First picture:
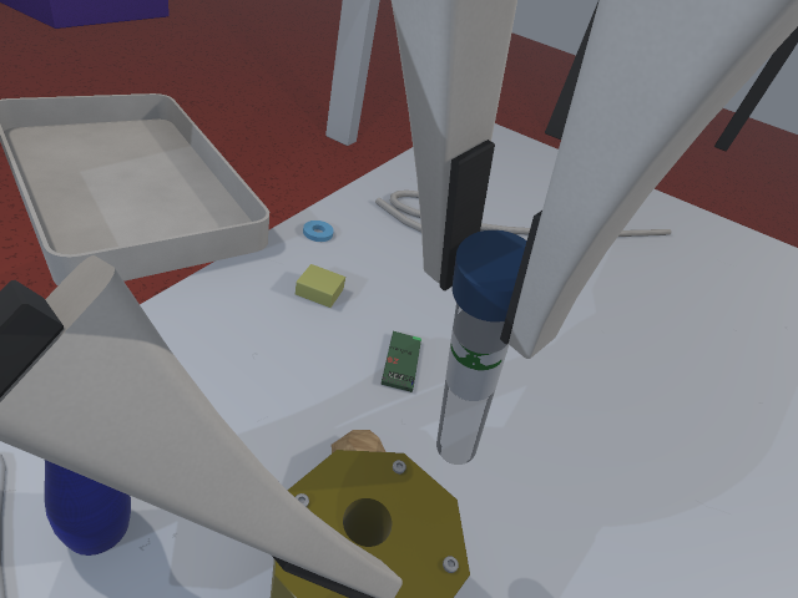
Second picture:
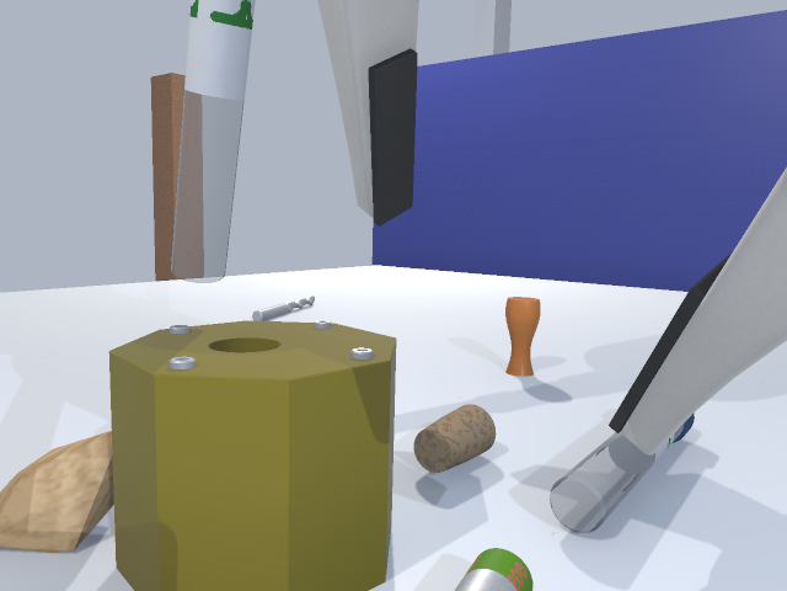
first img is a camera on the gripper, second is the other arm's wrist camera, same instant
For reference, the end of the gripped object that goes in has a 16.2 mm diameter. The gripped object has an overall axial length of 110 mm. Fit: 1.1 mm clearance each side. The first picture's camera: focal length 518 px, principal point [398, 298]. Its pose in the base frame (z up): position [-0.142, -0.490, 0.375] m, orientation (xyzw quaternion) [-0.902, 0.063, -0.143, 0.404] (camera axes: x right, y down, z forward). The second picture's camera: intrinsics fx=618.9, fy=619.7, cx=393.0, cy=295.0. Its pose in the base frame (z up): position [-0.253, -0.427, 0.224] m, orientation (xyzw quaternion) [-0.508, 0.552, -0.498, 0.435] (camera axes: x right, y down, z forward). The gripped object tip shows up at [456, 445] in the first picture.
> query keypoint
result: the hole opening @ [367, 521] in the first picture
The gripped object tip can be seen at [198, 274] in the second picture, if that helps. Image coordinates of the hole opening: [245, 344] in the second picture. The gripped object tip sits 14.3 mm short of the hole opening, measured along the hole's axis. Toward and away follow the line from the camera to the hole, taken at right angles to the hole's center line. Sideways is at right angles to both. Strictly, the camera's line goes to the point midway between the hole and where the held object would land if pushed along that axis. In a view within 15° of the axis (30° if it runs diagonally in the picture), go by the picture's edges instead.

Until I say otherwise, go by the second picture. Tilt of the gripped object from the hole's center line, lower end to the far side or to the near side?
Far side

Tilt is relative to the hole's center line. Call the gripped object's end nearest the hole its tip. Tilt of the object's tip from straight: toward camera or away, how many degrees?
Away, 15°

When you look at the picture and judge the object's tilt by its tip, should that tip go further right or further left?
The tip should go further right.

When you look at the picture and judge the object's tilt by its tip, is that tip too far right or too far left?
The tip is too far left.

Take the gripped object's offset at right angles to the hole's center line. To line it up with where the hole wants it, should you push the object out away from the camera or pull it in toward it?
Pull in

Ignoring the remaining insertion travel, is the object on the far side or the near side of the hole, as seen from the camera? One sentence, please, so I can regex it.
It is on the far side.
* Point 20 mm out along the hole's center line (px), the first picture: [377, 494]
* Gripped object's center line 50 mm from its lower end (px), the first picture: [470, 384]
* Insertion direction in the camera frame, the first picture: [-0.21, 0.75, 0.63]
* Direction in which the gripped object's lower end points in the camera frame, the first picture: [0.00, 0.62, 0.79]
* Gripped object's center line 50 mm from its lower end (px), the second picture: [213, 110]
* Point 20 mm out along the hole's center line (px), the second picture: [244, 267]
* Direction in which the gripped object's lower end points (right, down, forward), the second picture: [-0.20, 0.92, 0.35]
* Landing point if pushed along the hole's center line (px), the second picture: [198, 319]
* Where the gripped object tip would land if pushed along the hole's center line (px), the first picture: [447, 465]

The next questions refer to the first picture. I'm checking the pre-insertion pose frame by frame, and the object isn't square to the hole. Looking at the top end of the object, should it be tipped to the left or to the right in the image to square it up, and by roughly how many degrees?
To the right, about 6°

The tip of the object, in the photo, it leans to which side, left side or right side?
right

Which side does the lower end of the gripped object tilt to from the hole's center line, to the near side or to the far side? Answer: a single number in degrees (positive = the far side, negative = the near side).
15

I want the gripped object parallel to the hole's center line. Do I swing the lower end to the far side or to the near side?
Near side
